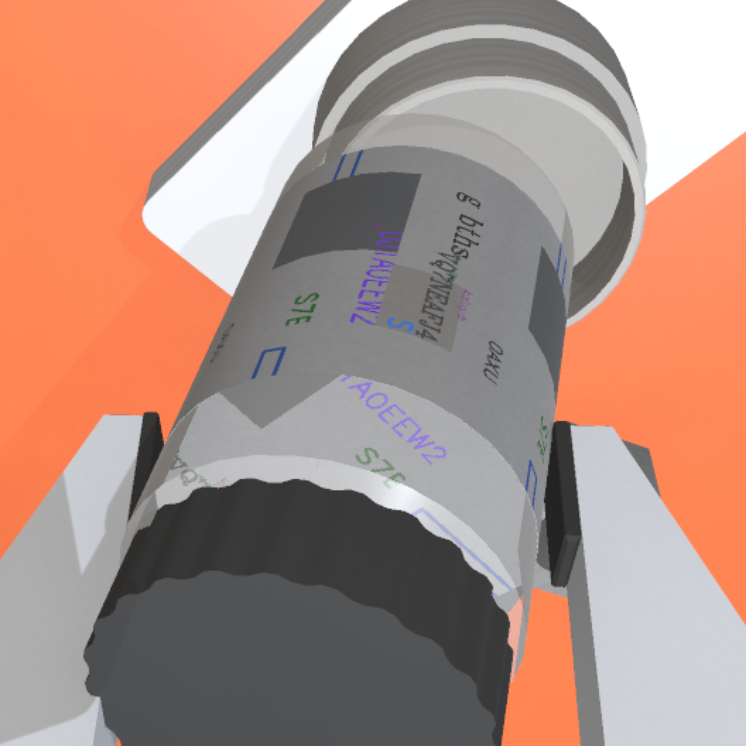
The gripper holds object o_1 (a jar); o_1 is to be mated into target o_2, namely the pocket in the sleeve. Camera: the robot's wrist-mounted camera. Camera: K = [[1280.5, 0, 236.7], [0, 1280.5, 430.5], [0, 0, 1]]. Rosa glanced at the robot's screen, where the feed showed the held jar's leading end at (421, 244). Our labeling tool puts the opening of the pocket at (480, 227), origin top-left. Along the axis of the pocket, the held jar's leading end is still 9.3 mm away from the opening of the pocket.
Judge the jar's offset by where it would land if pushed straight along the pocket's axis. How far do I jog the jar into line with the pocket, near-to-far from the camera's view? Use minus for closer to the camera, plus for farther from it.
+4.1 mm
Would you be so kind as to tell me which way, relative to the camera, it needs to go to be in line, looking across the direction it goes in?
Away from the camera
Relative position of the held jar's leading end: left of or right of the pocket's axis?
Left
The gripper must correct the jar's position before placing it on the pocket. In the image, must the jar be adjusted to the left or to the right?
To the right
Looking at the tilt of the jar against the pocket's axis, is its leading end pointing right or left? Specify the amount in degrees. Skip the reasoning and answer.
Right, 10 degrees
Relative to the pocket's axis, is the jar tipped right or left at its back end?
Left
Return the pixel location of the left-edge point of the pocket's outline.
(331, 242)
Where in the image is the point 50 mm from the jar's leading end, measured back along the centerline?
(354, 476)
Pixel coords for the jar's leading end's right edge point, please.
(560, 242)
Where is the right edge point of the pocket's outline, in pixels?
(634, 211)
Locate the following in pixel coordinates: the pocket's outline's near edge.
(471, 89)
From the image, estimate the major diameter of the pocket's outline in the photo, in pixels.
305 px
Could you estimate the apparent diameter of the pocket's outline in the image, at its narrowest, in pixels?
255 px
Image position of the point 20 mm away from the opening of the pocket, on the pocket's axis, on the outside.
(488, 304)
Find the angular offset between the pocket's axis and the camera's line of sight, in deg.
32 degrees
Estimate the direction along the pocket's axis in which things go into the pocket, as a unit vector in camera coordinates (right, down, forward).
[0.08, -0.65, 0.75]
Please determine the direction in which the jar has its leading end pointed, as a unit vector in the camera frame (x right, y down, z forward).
[0.26, -0.64, 0.72]
